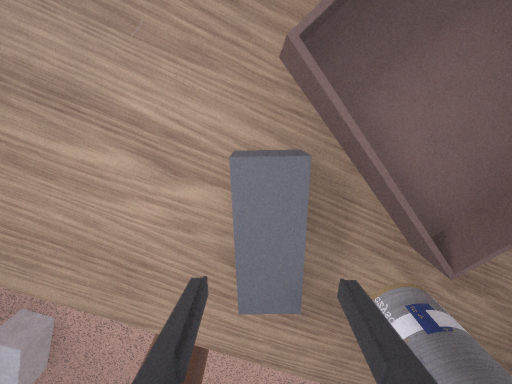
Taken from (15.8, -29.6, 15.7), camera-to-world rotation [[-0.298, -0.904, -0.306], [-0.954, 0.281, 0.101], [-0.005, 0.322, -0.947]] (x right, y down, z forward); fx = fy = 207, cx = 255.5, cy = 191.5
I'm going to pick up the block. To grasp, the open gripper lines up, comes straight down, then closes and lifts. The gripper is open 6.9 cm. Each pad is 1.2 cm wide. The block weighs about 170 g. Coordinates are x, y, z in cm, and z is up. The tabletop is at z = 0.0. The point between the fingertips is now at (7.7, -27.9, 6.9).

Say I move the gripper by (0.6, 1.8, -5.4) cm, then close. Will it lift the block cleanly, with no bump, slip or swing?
No.

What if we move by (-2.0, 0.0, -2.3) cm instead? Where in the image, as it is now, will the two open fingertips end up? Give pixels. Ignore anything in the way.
(226, 282) and (330, 283)

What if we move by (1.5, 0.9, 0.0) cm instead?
(180, 267) and (314, 269)
